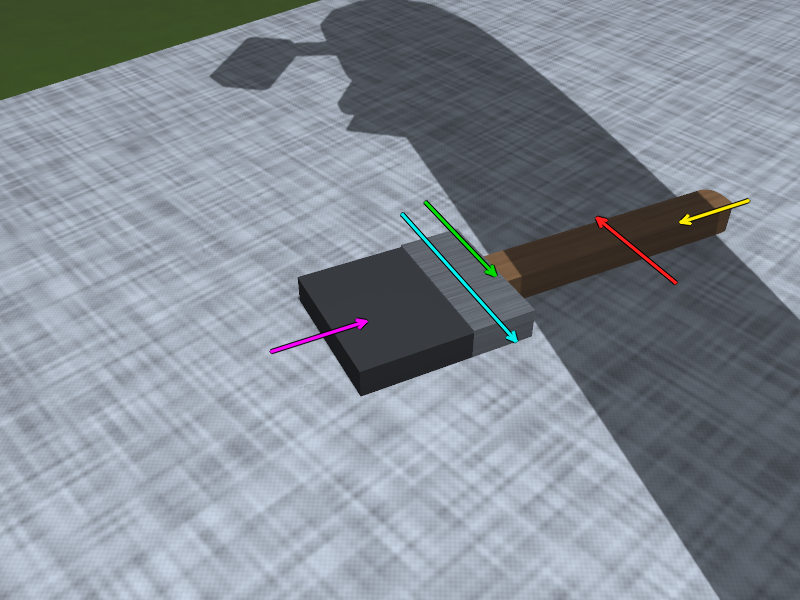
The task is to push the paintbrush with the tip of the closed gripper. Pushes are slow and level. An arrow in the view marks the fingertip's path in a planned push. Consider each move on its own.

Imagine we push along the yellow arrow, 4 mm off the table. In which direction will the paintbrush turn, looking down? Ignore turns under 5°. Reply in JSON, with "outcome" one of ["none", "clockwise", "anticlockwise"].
{"outcome": "none"}

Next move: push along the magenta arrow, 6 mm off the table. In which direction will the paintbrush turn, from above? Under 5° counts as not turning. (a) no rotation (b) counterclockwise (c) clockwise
a

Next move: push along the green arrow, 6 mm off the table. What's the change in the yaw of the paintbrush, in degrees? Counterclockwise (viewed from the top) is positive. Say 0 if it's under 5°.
0
